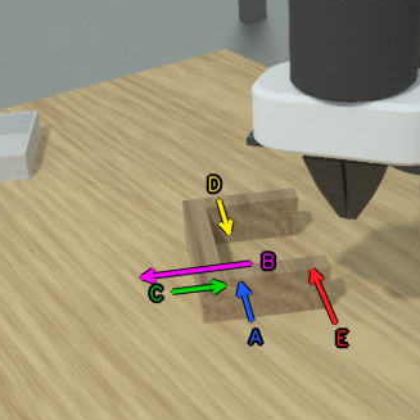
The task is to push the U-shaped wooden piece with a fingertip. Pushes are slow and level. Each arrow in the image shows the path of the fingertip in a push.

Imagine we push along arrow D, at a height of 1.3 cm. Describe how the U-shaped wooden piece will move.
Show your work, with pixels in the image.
The push goes from (219, 200) to (228, 232).
In the image, it goes mostly down.
The center of mass is at (235, 253). Projected to the push's height, it's at (236, 257).
The push's line passes through the center of mass.
Pushing down, through the center of mass, slides it with almost no turn.
Answer: It slides along with almost no turn.
